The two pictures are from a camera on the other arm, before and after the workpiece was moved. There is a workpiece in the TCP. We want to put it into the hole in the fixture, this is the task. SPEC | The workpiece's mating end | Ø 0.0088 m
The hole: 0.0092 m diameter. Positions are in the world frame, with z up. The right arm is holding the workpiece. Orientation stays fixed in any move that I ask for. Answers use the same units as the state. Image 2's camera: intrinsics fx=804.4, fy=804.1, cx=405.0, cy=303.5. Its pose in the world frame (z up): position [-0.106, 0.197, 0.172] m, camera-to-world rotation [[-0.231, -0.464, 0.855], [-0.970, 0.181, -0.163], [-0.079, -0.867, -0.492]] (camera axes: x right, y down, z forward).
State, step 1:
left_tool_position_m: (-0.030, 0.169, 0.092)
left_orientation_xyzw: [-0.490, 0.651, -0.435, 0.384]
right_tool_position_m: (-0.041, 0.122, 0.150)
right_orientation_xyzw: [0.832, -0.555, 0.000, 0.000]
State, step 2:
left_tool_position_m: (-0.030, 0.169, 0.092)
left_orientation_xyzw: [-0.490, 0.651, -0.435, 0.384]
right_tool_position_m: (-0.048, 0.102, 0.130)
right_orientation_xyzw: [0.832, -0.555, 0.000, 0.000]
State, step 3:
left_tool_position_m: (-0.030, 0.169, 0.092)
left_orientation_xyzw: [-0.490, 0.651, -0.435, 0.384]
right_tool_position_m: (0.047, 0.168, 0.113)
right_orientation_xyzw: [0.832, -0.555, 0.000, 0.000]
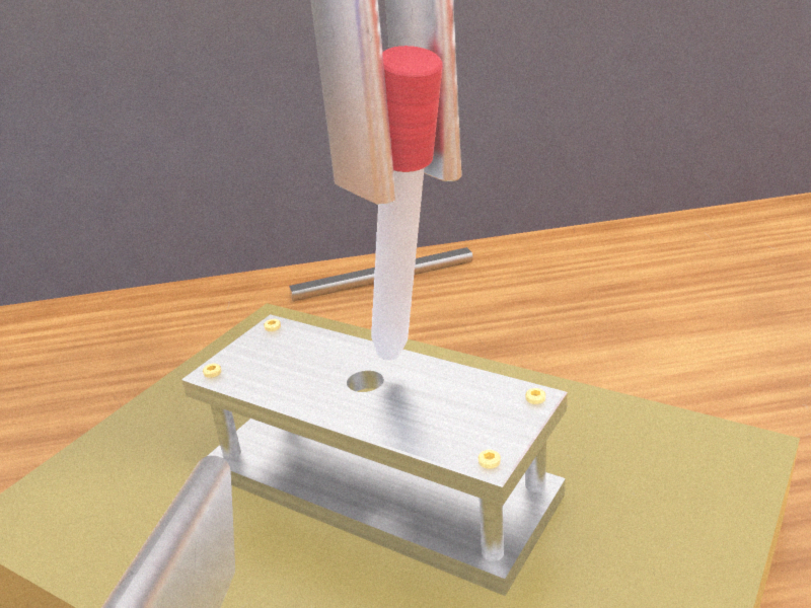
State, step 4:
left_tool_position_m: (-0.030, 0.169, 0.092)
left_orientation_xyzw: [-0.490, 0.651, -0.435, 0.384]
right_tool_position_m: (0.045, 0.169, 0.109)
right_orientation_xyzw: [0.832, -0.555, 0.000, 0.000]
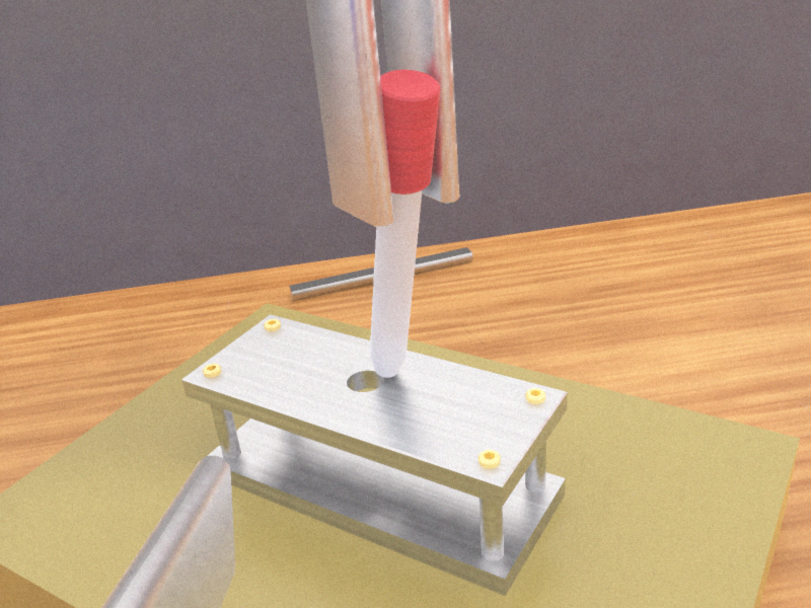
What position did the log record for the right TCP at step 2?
(-0.048, 0.102, 0.130)
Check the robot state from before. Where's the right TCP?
(0.045, 0.169, 0.109)
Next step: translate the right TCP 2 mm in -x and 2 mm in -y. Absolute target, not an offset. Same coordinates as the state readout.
(0.043, 0.167, 0.109)
